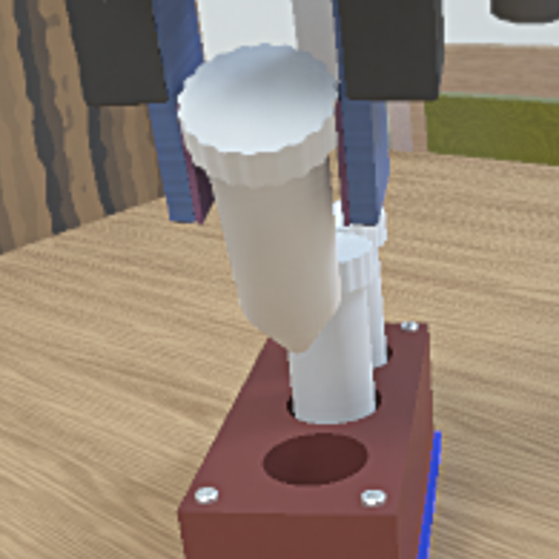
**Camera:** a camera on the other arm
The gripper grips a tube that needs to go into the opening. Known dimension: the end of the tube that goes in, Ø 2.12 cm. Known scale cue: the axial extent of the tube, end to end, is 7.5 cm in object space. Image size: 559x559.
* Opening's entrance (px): (315, 458)
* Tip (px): (298, 343)
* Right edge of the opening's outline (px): (368, 452)
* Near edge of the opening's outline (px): (318, 485)
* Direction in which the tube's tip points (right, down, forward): [0.16, 0.54, 0.83]
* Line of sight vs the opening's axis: 60.8 degrees
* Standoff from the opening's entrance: 0.030 m
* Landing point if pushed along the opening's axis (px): (310, 461)
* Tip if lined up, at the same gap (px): (303, 341)
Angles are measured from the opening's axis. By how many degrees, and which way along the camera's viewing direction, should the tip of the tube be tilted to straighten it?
34.5° toward the camera
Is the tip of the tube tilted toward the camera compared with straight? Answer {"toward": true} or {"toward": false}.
{"toward": false}
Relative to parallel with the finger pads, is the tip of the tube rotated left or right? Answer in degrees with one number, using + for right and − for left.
-3.4
